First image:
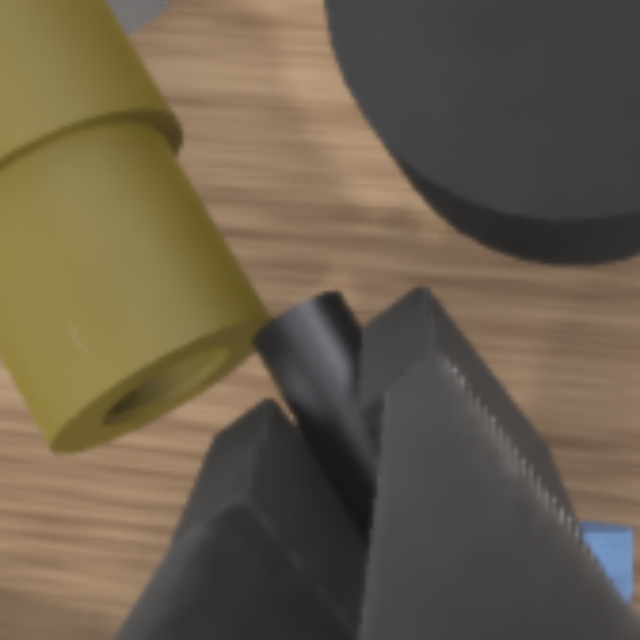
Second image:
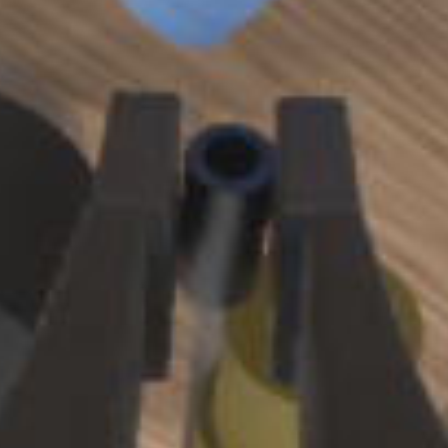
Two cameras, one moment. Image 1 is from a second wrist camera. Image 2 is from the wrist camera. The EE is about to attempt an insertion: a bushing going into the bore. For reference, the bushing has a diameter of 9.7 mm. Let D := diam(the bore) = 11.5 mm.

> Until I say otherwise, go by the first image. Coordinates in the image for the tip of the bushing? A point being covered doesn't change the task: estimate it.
(297, 318)
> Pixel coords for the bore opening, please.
(166, 387)
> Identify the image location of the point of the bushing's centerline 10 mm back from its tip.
(350, 410)
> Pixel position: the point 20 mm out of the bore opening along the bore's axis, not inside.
(277, 583)
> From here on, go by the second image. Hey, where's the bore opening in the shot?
(324, 322)
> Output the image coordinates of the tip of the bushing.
(216, 274)
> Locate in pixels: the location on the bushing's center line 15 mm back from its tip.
(226, 197)
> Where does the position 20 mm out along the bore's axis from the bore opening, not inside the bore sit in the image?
(347, 213)
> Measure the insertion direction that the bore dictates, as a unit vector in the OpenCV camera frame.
[-0.04, 0.63, 0.77]
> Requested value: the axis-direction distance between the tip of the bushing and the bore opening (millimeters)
0.4
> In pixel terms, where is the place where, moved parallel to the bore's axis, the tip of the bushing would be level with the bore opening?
(216, 276)
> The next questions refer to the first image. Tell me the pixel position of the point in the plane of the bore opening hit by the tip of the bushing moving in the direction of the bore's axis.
(295, 315)
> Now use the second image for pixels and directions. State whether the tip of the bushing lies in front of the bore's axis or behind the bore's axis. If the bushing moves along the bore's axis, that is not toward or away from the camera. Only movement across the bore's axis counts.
Behind
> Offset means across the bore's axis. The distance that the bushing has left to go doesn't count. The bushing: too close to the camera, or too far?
Too far
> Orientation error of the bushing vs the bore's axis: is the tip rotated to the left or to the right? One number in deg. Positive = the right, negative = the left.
-1
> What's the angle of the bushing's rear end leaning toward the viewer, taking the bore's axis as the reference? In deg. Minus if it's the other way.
2
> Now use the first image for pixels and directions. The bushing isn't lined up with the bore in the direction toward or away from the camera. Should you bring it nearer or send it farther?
Nearer
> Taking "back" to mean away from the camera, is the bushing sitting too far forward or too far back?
too far back
